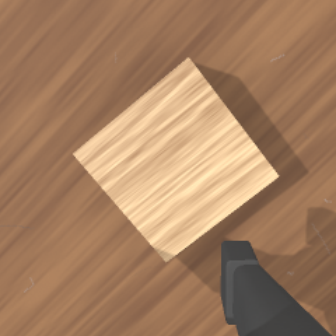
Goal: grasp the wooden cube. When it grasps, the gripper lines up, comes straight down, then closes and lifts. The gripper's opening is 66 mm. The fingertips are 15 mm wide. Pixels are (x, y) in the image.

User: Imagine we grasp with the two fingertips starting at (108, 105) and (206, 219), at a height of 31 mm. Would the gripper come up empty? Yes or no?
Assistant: No
